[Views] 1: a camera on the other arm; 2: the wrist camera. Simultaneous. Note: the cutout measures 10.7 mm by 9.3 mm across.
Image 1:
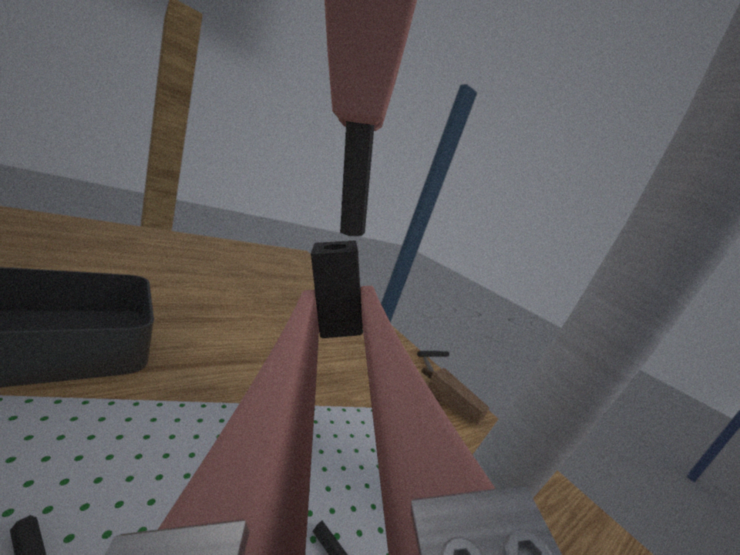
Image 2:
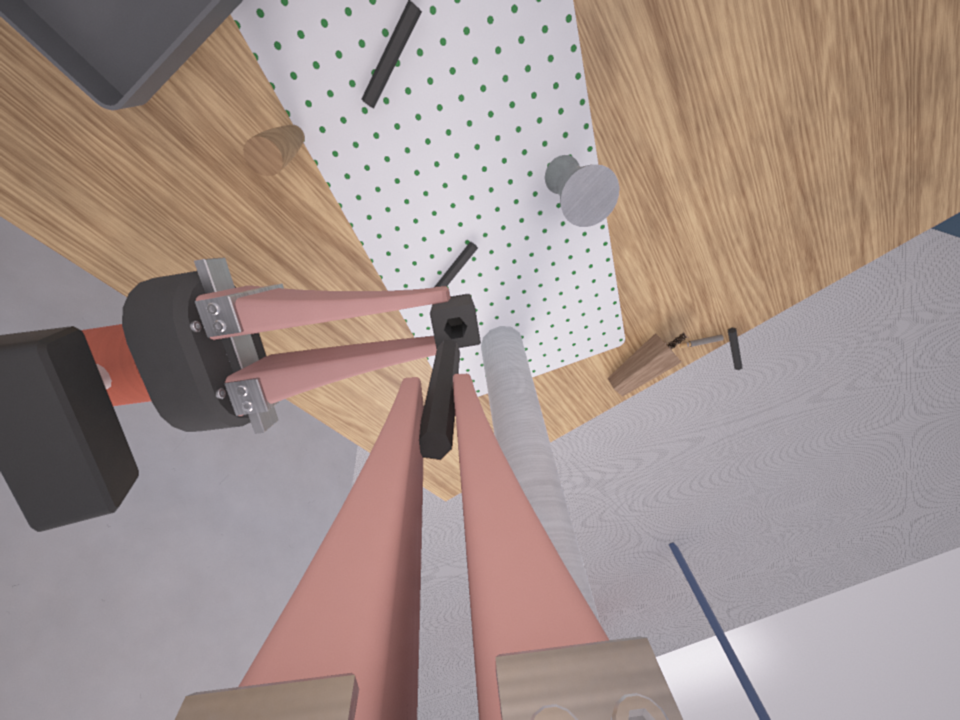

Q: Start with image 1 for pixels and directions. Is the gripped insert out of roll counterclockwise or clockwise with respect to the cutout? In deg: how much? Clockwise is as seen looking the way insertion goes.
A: clockwise, 19°

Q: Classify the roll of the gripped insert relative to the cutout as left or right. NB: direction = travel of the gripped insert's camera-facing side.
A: left

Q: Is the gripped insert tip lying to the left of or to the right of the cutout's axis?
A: right

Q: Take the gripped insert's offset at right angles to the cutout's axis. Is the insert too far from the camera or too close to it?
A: Too close to the camera, by 4.5 mm.

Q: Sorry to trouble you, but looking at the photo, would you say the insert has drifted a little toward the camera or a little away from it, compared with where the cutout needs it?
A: toward

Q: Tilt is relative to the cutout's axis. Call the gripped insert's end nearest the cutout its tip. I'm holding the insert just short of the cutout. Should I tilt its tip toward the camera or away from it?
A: Toward the camera.

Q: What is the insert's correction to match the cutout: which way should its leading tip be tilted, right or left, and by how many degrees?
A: Right, 7 degrees

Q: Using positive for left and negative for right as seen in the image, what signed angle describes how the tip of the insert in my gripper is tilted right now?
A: 7°
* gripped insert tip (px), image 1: (352, 232)
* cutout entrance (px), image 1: (334, 246)
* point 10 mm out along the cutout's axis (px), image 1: (332, 222)
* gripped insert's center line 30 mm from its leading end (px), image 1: (358, 153)
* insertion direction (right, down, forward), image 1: [0.04, 0.94, 0.33]
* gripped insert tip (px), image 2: (448, 350)
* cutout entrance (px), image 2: (455, 328)
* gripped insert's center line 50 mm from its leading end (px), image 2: (439, 412)
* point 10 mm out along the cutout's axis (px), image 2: (455, 333)
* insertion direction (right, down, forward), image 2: [-0.07, -0.28, 0.96]
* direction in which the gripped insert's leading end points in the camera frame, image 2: [-0.01, -0.42, 0.91]
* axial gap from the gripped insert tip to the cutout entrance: 6.2 mm
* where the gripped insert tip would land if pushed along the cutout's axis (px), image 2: (448, 346)
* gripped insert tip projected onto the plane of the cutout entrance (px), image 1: (353, 248)
